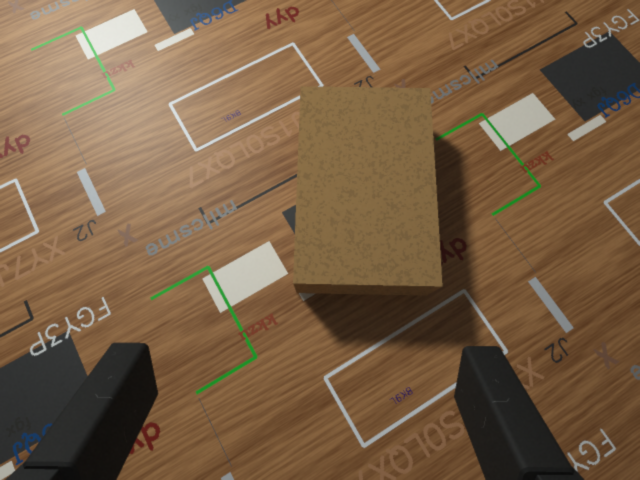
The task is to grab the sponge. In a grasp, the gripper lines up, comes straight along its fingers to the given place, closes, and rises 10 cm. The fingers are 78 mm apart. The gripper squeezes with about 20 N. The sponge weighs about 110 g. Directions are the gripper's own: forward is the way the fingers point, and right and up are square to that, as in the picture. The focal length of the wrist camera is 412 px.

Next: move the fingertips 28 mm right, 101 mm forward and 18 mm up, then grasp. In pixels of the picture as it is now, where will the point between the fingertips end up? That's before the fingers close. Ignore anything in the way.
[374, 187]

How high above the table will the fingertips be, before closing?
9 mm

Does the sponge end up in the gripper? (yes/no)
yes

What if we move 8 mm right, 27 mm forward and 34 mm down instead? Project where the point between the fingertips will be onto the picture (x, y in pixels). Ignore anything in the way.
[333, 394]

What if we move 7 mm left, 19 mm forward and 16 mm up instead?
[282, 280]
